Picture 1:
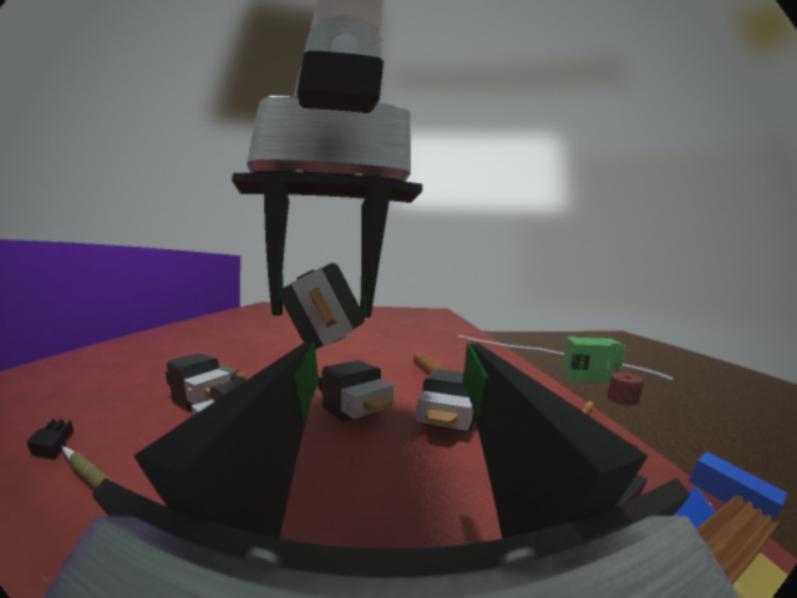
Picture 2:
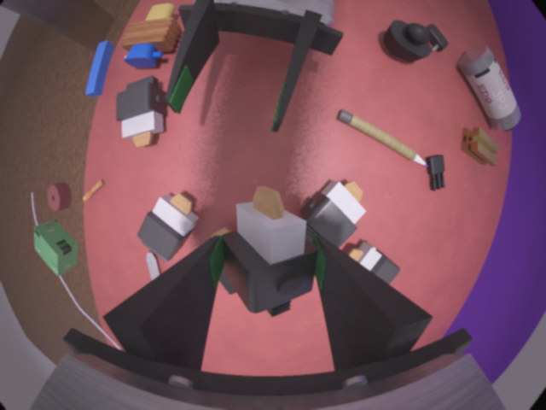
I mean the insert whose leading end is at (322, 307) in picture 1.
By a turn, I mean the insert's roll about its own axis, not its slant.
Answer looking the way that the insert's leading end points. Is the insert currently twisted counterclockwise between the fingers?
no
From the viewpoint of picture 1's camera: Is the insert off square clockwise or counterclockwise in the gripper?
counterclockwise
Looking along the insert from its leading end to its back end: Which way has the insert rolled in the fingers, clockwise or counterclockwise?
counterclockwise
